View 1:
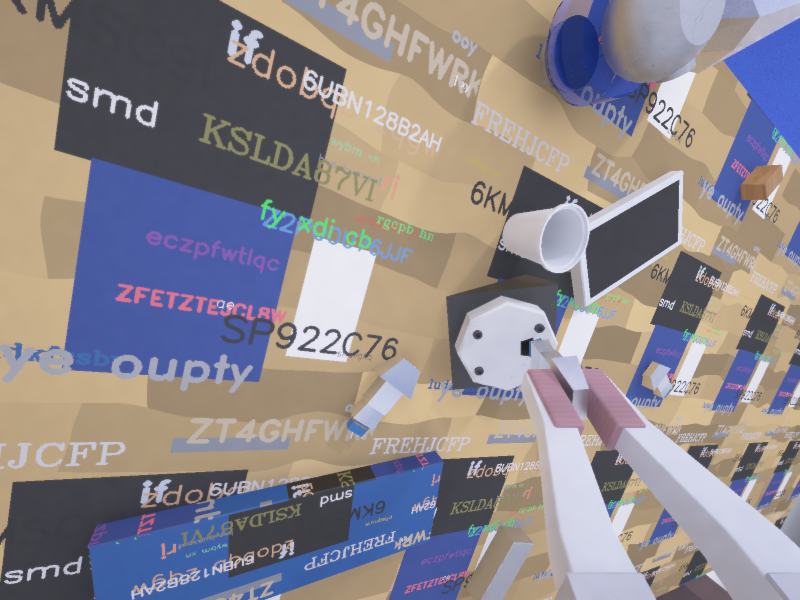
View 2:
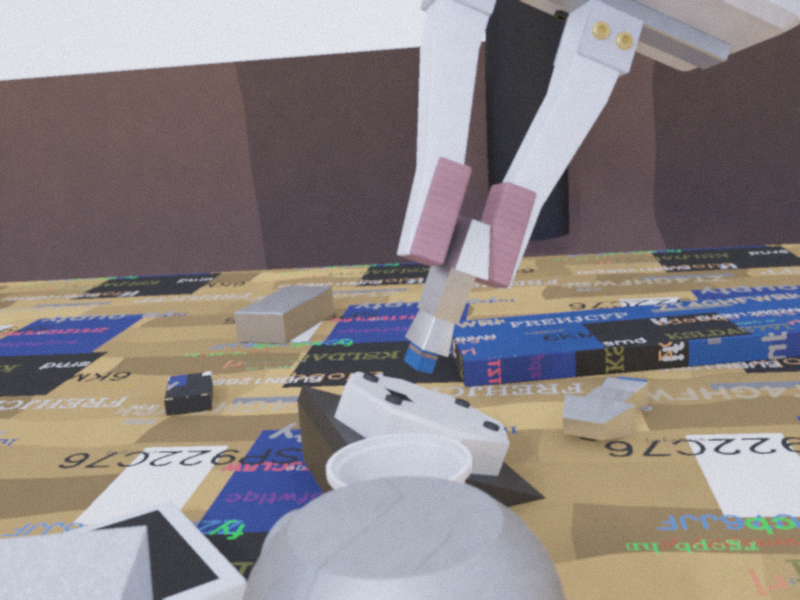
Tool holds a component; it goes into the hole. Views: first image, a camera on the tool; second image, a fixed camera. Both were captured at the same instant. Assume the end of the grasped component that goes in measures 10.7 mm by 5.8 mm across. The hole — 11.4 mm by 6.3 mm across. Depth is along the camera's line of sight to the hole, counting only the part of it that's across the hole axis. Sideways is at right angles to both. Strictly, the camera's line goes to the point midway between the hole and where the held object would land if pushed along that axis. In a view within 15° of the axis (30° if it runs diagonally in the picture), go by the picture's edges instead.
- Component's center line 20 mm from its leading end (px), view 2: [441, 304]
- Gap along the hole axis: 11 mm
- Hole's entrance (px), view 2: [399, 395]
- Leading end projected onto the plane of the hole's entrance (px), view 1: [526, 338]
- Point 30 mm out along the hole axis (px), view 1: [549, 378]
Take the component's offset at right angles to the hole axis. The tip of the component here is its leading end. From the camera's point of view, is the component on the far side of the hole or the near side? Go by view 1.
The near side
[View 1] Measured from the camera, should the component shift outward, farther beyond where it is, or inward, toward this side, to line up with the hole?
Outward
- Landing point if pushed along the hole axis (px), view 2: [406, 401]
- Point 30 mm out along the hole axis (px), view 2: [433, 302]
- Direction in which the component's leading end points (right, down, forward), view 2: [-0.33, 0.94, 0.09]
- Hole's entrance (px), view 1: [526, 347]
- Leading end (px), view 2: [418, 367]
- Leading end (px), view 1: [534, 347]
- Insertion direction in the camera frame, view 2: [-0.33, 0.94, 0.09]
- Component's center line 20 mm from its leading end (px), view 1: [551, 368]
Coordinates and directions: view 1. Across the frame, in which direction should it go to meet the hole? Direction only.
left
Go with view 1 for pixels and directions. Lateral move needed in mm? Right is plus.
-3 mm
